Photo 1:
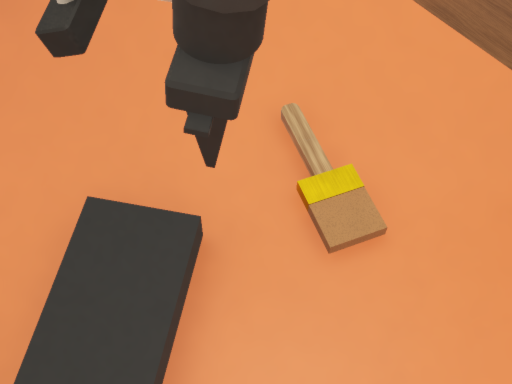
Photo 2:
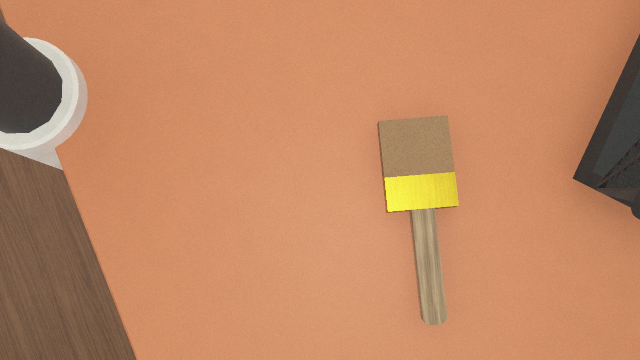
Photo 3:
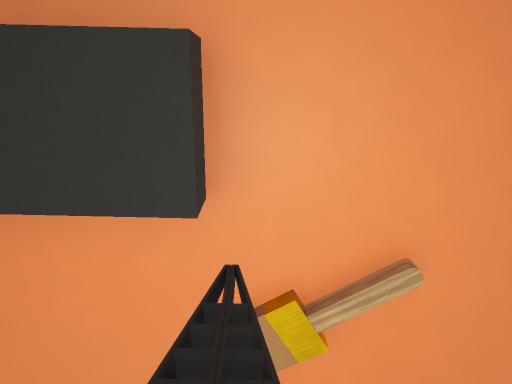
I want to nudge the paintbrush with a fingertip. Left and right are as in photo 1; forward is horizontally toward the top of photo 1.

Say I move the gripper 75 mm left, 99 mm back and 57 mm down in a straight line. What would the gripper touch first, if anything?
The box
